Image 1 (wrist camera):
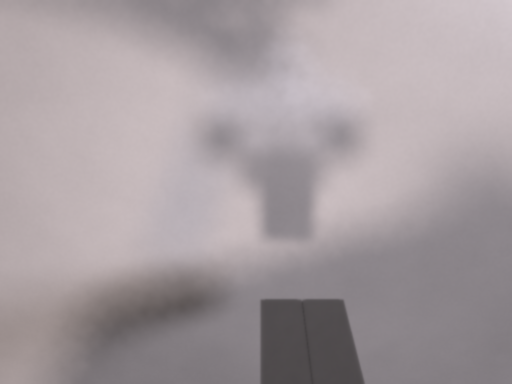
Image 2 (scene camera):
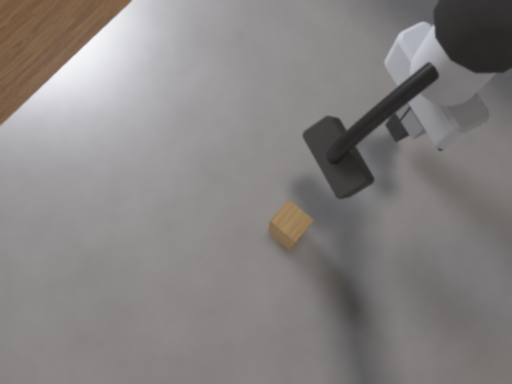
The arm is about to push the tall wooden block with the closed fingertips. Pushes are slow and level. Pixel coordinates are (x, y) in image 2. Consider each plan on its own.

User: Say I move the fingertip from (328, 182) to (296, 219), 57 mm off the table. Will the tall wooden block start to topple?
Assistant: Yes

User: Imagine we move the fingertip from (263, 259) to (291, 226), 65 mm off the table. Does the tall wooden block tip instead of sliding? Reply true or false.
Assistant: true
